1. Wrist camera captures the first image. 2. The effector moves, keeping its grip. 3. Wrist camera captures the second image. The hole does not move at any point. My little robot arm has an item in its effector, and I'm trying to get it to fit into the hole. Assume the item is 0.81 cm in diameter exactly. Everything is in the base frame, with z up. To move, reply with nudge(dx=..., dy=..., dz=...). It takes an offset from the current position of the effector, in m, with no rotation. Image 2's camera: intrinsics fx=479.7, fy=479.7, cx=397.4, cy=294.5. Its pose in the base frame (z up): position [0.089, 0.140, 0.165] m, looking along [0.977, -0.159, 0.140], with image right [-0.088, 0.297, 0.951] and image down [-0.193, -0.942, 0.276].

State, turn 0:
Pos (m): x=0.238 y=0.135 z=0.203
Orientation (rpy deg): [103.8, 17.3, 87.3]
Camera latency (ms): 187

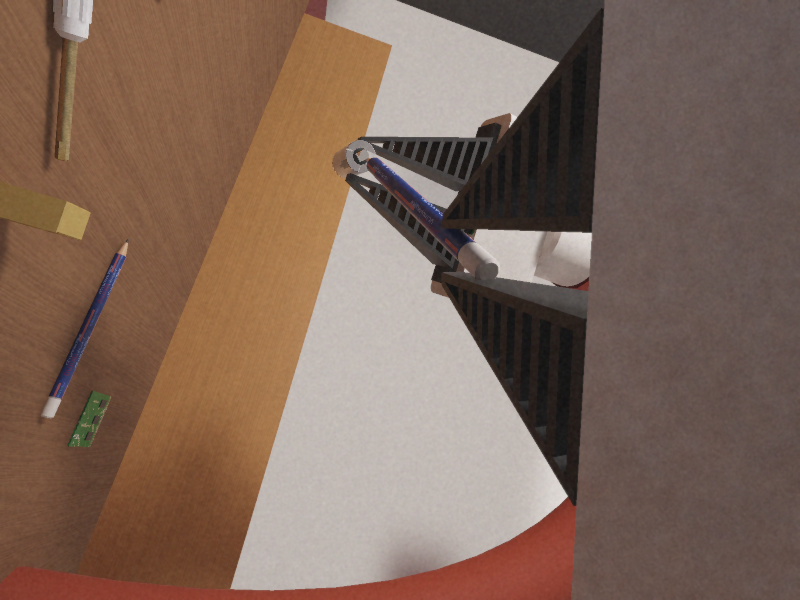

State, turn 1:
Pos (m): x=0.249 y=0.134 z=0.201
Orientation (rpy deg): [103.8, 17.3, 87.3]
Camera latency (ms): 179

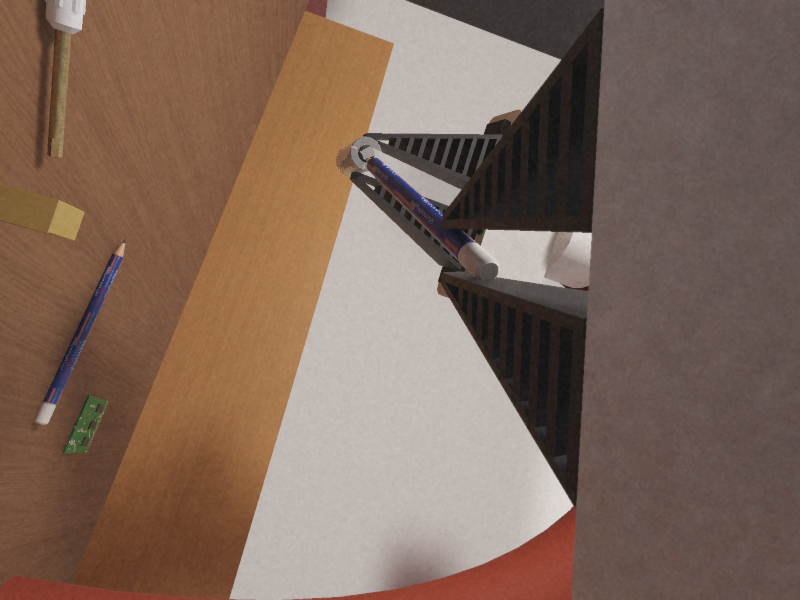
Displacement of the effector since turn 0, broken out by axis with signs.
x=0.011 y=-0.001 z=-0.002
